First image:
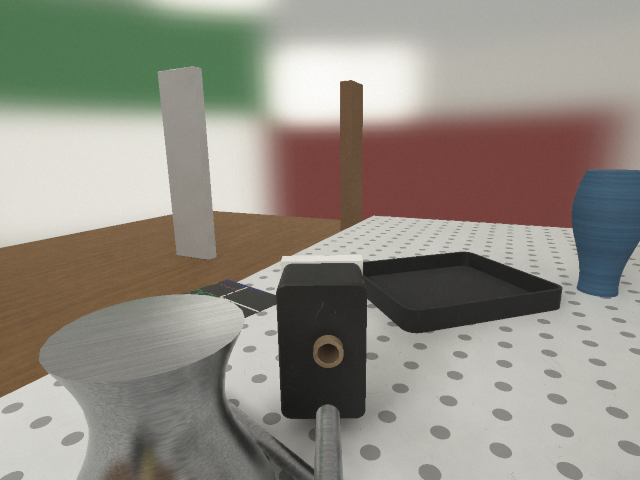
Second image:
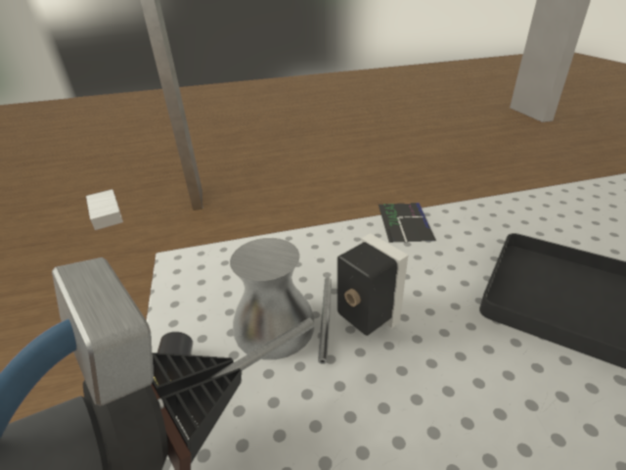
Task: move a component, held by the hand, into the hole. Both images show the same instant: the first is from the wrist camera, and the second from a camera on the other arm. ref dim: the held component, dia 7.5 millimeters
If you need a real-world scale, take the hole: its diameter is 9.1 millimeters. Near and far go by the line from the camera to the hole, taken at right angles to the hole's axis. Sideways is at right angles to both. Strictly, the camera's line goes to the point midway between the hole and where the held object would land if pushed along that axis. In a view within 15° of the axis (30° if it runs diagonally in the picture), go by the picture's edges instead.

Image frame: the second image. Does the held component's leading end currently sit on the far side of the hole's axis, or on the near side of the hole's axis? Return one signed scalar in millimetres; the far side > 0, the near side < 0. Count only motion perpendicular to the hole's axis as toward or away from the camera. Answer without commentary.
-1
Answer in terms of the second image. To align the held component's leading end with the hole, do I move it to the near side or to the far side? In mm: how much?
Far side, 1 mm
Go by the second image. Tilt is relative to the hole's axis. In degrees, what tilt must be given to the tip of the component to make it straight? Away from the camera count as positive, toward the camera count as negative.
-2°
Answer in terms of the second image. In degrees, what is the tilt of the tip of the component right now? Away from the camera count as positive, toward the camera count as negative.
+2°
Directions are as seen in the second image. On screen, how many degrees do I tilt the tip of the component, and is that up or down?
2°, up
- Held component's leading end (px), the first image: (327, 415)
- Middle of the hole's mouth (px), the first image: (328, 354)
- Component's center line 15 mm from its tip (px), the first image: (328, 449)
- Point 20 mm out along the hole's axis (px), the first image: (328, 382)
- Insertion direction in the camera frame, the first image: [0.01, -0.23, 0.97]
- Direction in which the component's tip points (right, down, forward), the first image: [0.01, -0.19, 0.98]
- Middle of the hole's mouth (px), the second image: (350, 298)
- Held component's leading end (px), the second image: (311, 322)
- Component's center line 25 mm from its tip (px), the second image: (283, 339)
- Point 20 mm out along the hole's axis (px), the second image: (331, 311)
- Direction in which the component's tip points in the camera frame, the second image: [0.77, -0.35, 0.53]
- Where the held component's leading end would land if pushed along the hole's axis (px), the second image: (350, 297)
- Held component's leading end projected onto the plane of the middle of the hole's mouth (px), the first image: (327, 351)
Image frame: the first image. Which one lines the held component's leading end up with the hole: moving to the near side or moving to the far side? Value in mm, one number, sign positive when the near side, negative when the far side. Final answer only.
-1
